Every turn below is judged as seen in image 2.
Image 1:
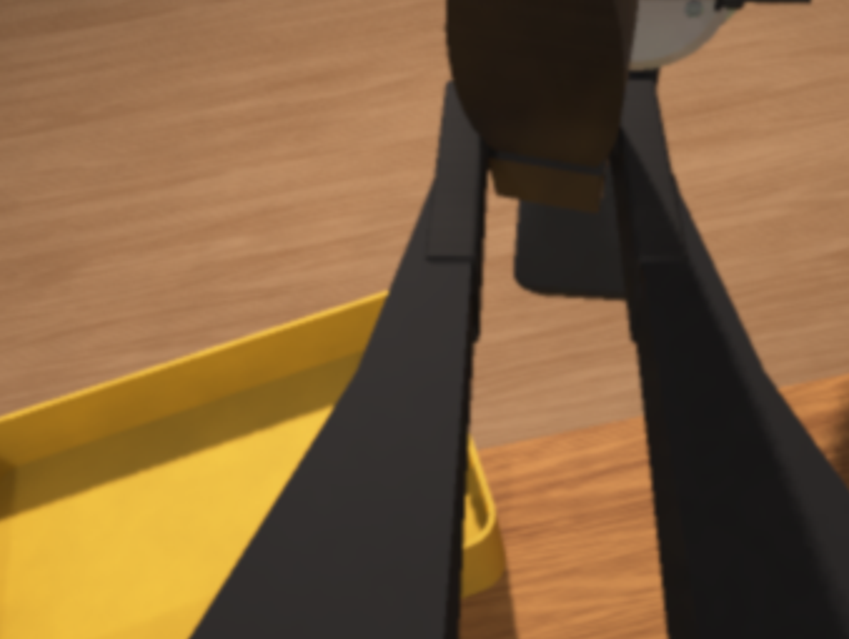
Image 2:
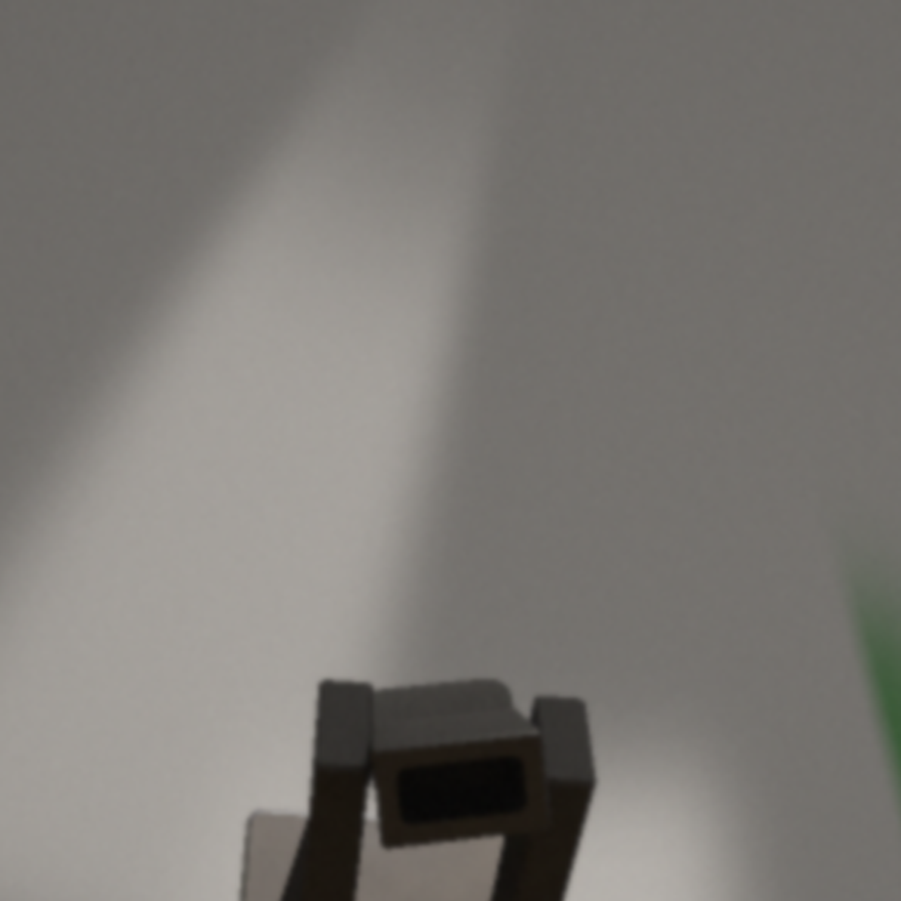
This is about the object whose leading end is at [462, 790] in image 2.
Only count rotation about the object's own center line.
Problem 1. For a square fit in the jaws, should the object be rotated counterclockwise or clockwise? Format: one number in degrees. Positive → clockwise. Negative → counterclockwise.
11
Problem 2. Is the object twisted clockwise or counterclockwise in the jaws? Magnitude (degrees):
counterclockwise, 11°
